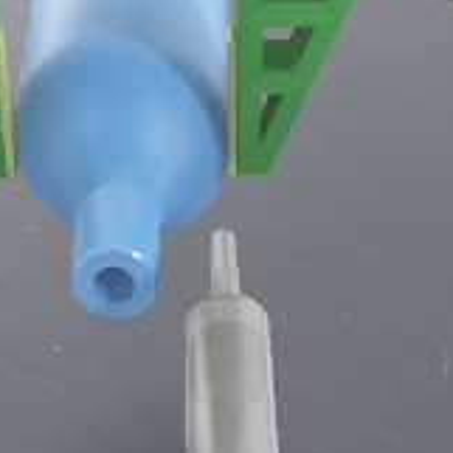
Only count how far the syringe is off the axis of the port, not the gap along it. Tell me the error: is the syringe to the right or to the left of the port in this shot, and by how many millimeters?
To the right, 14.3 millimeters
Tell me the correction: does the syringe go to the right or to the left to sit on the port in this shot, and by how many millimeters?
To the left, 14.3 millimeters
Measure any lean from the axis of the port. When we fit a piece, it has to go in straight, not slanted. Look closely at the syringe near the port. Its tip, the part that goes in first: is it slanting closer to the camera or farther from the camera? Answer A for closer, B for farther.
A
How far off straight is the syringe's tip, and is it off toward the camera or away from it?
2°, toward the camera
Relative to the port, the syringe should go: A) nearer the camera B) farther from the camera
B
